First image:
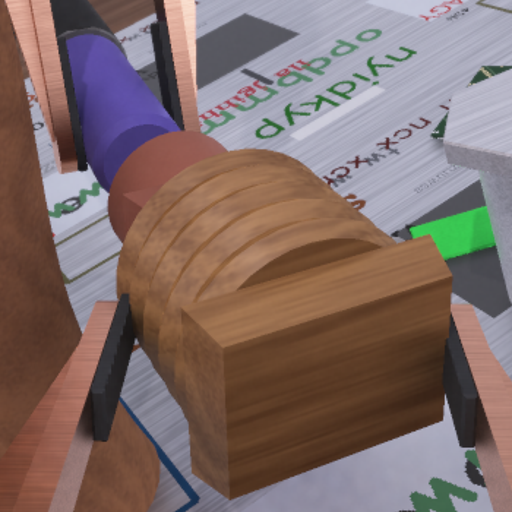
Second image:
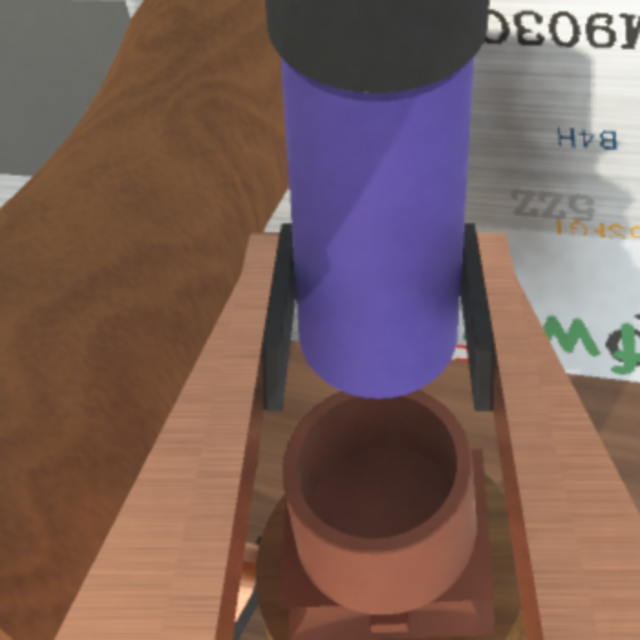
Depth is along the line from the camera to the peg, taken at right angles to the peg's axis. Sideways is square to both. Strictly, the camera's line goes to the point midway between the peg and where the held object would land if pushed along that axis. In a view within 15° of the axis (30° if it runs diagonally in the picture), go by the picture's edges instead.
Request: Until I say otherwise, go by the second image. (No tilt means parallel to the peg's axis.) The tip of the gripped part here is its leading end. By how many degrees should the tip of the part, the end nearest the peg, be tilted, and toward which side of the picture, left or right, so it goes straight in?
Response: 4° to the right
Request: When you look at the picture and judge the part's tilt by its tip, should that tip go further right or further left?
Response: The tip should go further right.
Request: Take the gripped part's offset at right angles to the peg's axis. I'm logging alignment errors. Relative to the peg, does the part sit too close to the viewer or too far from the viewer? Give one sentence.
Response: It sits too close to the viewer.
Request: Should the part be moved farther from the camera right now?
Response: Yes
